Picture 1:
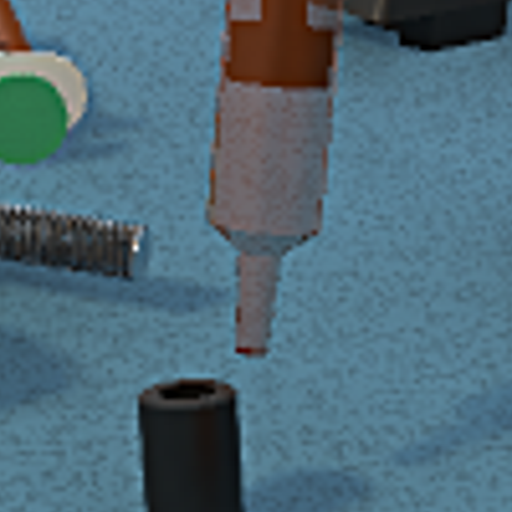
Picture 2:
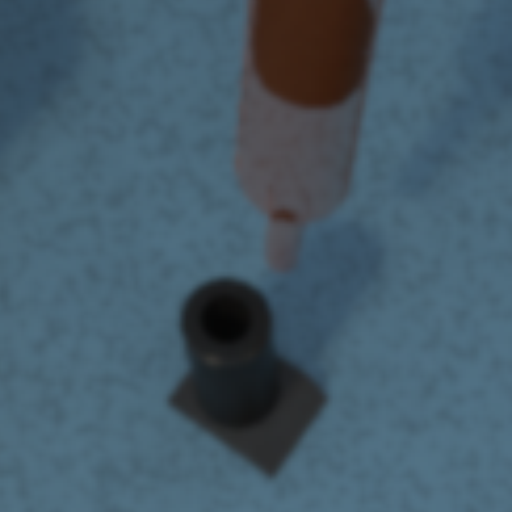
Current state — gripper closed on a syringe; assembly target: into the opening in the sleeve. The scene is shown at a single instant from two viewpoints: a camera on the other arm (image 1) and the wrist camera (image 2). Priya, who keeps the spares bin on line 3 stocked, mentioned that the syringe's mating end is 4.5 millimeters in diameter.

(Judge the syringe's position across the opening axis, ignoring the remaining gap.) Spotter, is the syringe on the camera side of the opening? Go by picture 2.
No
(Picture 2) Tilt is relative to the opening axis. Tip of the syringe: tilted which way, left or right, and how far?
9° to the left
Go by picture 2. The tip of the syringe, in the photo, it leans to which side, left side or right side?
left
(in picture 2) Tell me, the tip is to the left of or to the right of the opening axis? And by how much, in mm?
Right, 7 mm
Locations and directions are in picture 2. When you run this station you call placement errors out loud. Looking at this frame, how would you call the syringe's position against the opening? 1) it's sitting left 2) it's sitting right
2
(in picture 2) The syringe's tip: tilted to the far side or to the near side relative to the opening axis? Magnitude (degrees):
Near side, 4°
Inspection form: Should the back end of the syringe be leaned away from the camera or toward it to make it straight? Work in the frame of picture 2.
The back end should be leaned 4° toward the camera.
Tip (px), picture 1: [250, 352]
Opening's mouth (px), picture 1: [187, 391]
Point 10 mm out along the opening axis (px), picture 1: [181, 300]
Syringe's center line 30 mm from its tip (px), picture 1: [278, 74]
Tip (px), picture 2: [281, 258]
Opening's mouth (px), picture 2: [226, 319]
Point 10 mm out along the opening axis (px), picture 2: [217, 268]
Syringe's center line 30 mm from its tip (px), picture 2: [309, 51]
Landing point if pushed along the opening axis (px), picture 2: [282, 271]
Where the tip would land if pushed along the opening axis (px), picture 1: [252, 374]
